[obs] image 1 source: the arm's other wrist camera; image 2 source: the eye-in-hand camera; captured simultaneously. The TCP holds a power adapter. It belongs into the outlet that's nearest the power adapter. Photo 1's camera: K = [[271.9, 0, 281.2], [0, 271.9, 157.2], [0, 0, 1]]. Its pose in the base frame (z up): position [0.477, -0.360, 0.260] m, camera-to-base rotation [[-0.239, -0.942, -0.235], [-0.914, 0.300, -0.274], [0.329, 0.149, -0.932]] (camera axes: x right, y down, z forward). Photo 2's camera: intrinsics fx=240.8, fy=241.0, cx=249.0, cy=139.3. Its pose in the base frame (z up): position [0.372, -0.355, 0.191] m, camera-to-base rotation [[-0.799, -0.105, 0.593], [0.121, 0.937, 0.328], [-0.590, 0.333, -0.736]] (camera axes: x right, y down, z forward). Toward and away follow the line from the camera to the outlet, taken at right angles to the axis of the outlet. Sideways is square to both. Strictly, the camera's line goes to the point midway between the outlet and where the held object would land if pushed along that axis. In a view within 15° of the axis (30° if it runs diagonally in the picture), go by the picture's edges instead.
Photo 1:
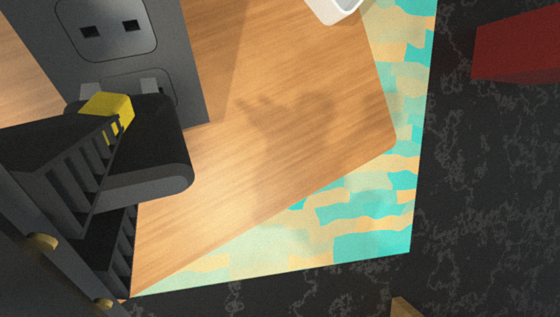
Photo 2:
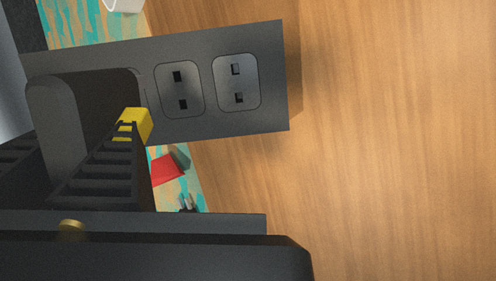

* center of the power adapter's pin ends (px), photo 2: (145, 102)
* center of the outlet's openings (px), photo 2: (180, 90)
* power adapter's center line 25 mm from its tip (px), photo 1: (123, 117)

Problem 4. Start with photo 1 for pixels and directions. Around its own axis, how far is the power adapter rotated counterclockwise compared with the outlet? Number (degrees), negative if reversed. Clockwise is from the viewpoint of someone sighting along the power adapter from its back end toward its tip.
-8

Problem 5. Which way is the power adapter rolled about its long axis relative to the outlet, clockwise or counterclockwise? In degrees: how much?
clockwise, 8 degrees

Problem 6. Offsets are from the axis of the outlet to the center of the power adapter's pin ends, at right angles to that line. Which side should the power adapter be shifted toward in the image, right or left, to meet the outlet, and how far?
Left, 2.7 mm
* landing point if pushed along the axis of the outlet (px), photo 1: (116, 28)
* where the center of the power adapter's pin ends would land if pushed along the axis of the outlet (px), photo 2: (179, 87)
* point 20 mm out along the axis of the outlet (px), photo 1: (111, 43)

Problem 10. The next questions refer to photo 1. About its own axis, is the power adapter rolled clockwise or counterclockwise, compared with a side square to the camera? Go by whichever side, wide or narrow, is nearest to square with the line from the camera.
counterclockwise
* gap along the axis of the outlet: 63.9 mm

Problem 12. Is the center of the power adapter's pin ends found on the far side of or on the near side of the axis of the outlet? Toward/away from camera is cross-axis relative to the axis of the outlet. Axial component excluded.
near side

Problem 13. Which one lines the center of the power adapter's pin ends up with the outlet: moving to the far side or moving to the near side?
far side
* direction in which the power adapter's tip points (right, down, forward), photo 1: [-0.41, -0.68, 0.62]
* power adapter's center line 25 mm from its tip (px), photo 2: (122, 112)
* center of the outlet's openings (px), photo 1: (111, 28)
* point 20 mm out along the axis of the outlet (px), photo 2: (172, 94)
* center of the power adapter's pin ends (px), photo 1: (121, 84)
